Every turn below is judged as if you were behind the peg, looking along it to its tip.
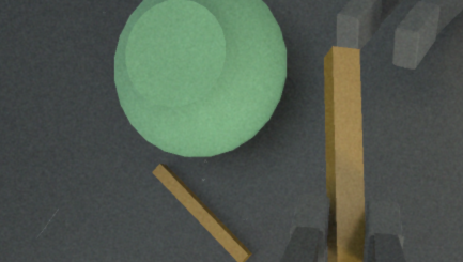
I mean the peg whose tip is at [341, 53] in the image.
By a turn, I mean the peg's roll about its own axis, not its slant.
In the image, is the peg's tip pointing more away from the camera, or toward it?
Away
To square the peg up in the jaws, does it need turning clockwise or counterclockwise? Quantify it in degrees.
Counterclockwise, 19°
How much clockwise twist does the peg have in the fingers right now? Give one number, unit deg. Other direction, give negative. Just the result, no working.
19
